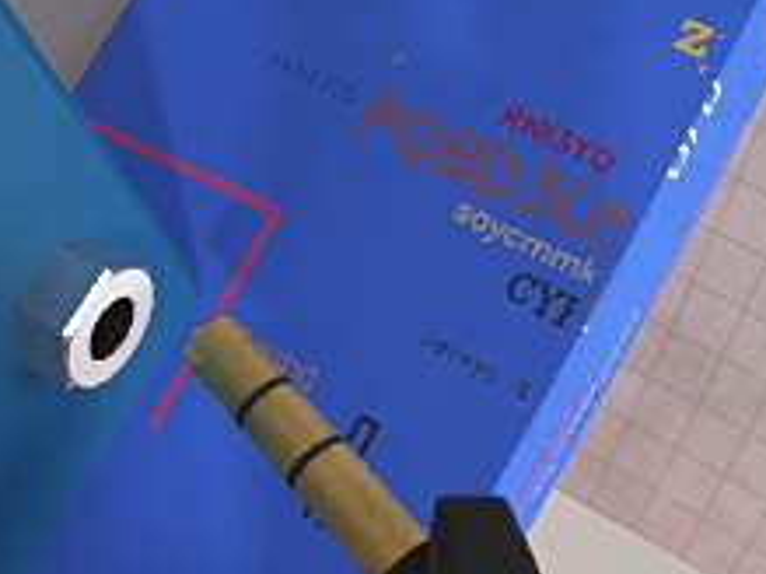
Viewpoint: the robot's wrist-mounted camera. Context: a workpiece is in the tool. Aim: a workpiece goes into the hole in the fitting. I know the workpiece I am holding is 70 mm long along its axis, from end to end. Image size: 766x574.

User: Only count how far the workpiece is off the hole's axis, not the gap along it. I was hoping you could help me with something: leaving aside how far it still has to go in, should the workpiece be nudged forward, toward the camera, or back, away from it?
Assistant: forward

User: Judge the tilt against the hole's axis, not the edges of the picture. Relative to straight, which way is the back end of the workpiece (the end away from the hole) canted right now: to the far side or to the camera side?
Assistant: Camera side

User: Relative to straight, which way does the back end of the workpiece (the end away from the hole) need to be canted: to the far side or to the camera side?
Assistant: Far side

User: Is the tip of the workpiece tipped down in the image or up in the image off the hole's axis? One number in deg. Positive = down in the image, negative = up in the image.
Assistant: -18

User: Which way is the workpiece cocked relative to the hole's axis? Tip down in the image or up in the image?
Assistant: Up

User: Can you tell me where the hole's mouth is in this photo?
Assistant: (111, 328)

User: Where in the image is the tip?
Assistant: (204, 334)

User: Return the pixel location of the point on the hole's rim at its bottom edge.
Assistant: (94, 360)

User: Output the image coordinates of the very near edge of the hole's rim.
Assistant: (95, 320)

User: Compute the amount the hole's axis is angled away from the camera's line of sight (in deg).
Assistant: 61

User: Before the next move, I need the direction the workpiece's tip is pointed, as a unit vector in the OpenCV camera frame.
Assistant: [-0.62, -0.73, 0.30]

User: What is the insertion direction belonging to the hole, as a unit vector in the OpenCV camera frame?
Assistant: [-0.83, -0.48, 0.28]

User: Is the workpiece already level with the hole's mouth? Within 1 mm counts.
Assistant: No

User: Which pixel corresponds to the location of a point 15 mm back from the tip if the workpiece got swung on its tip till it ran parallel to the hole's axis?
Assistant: (338, 407)

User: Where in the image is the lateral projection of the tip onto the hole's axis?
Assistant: (177, 365)

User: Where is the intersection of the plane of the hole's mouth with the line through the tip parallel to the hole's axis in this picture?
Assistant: (139, 299)

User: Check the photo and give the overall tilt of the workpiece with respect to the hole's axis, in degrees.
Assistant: 18
